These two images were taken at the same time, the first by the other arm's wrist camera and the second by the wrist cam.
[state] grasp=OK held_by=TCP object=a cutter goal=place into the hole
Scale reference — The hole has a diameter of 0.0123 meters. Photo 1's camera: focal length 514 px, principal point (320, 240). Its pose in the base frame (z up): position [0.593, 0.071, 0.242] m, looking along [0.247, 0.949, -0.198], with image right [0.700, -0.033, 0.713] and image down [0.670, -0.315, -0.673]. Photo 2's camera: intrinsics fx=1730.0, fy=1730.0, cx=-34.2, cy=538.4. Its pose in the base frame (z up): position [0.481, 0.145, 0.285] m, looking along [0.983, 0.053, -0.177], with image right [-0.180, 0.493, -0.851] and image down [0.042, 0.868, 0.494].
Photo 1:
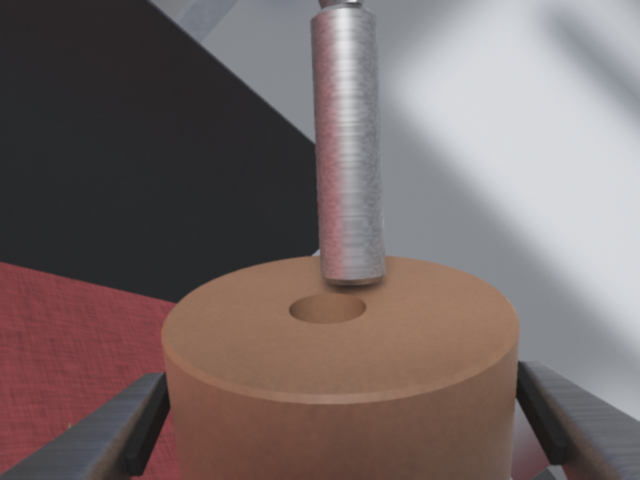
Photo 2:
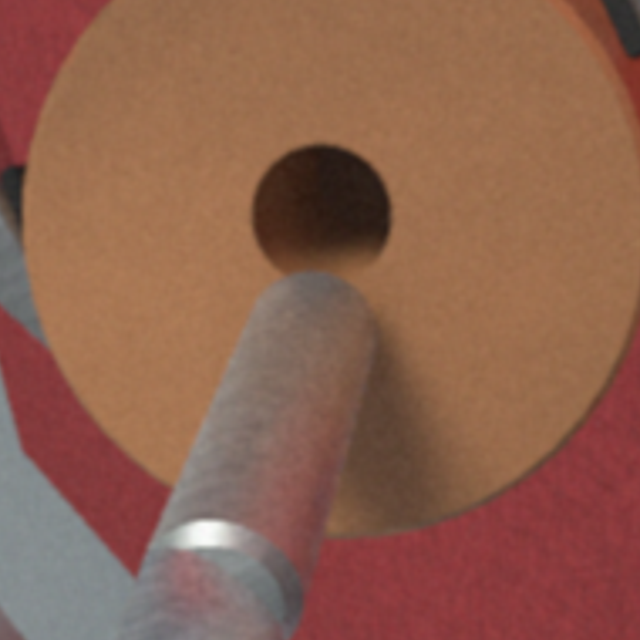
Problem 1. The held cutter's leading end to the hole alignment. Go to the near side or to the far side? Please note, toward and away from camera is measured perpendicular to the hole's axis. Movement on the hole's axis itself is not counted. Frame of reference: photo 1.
near side

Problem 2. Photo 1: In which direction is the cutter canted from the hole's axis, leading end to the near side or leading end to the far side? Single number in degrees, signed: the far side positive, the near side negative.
-11

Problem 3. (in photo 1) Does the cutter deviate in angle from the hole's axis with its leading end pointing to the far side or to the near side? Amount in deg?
near side, 11 deg

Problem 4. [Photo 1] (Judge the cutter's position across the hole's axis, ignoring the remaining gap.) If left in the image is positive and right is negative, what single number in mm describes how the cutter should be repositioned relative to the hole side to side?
+4.4 mm
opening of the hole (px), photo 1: (327, 307)
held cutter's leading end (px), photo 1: (353, 280)
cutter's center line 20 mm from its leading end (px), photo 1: (349, 164)
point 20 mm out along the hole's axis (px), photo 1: (321, 181)
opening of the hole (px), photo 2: (320, 215)
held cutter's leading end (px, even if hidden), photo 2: (314, 326)
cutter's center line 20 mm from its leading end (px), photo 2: (277, 431)
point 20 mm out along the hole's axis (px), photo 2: (259, 265)
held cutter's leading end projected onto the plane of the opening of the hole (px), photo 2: (318, 322)
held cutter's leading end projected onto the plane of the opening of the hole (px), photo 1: (353, 288)
